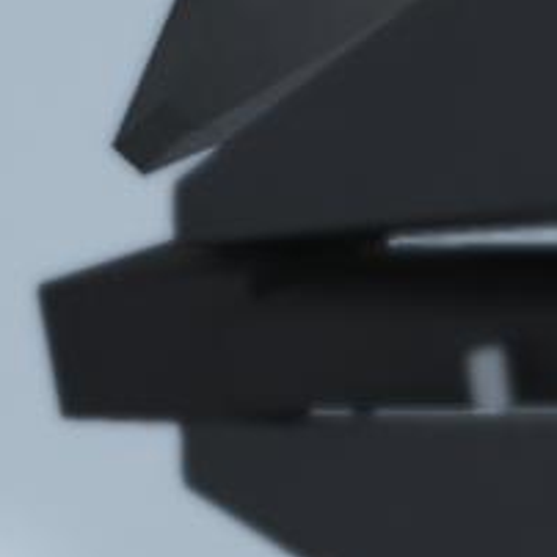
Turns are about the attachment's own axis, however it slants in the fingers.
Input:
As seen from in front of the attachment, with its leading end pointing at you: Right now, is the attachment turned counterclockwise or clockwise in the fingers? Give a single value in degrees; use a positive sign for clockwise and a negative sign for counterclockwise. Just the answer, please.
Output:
13.6

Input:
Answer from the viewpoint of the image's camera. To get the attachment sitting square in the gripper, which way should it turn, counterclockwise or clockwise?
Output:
Clockwise
